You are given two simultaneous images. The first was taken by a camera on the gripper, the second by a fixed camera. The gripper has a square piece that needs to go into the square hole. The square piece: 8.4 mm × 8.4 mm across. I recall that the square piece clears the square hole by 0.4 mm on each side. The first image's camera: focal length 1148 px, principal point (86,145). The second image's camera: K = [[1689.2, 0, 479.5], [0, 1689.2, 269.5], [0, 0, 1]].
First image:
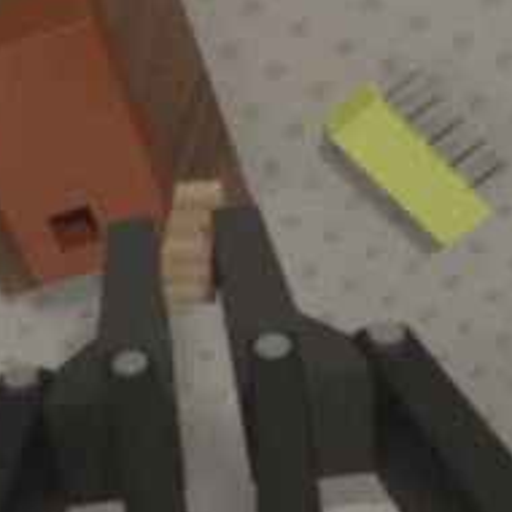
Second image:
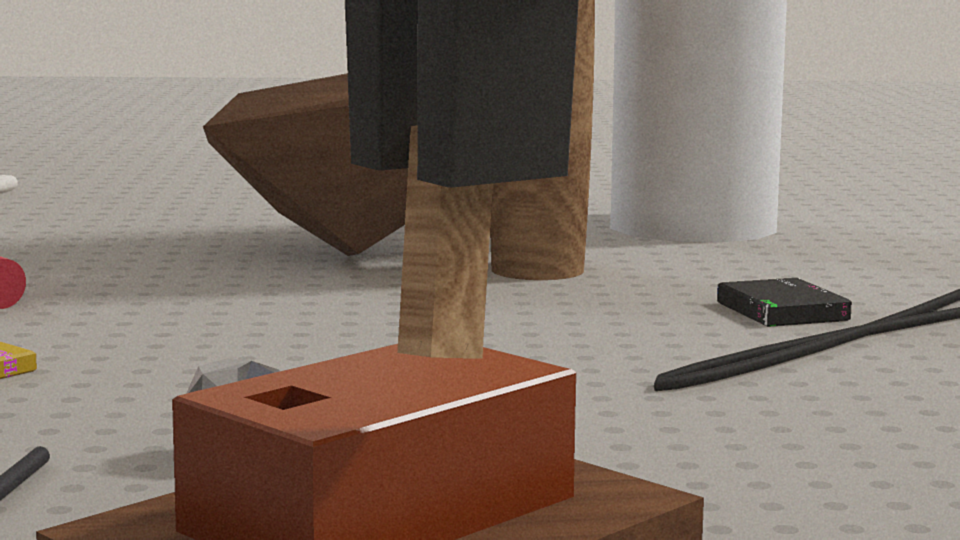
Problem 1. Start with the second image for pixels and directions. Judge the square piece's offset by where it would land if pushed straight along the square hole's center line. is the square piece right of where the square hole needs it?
yes
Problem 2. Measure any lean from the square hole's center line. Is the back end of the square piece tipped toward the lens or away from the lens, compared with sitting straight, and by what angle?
Away from the lens, 11.9°
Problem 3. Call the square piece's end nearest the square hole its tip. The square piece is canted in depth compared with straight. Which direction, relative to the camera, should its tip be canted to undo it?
Away from the camera
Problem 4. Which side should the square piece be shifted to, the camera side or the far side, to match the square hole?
The far side, 17 mm.
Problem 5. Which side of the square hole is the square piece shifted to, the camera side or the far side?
The camera side, 17 mm.
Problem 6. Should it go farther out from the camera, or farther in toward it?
Farther out from the camera, 17 mm.
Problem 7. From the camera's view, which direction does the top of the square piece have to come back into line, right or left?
Left
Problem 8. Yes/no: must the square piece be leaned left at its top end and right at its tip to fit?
yes
